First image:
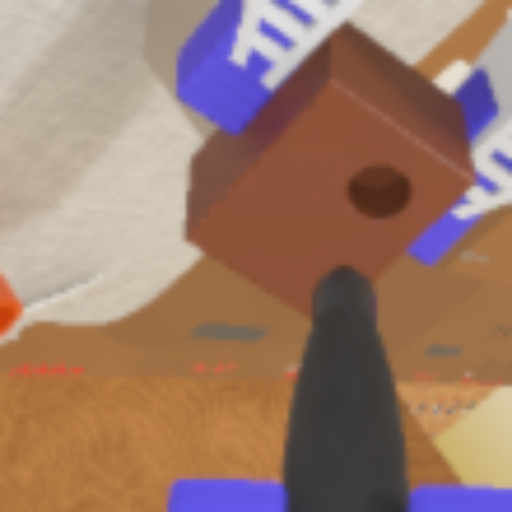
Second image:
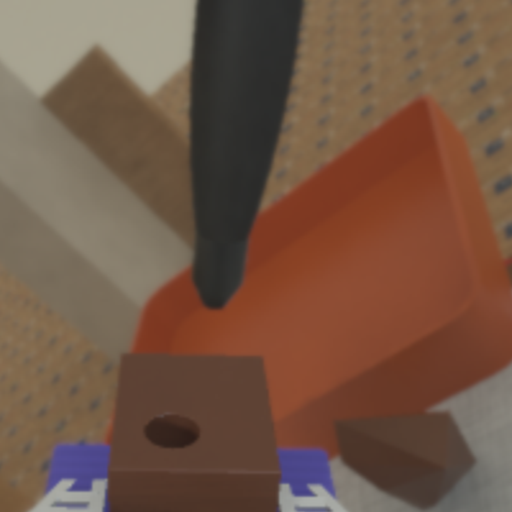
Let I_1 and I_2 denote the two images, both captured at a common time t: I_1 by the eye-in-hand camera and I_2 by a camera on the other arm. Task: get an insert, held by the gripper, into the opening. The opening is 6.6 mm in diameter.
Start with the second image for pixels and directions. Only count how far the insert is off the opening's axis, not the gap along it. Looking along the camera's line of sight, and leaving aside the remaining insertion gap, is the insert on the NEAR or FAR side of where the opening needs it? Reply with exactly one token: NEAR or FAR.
FAR
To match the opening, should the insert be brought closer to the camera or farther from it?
Closer
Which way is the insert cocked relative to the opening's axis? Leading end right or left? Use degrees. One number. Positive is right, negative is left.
-3
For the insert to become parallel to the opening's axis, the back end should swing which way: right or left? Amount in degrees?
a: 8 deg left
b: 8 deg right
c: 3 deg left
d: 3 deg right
c
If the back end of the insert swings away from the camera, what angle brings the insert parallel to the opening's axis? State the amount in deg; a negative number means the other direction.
1
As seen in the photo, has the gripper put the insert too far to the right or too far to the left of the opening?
It has put it too far to the right.
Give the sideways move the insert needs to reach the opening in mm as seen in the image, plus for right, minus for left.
-4.2 mm
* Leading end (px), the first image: (344, 276)
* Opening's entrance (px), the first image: (379, 193)
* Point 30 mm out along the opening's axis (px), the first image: (398, 383)
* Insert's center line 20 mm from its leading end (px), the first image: (344, 411)
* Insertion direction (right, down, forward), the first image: [-0.02, -0.57, 0.82]
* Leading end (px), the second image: (213, 304)
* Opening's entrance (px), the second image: (172, 430)
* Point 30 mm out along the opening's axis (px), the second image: (178, 190)
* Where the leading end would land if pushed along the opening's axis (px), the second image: (207, 423)
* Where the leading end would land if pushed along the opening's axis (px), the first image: (338, 181)
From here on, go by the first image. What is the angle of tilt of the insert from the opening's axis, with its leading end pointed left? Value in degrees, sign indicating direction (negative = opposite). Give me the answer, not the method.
-2
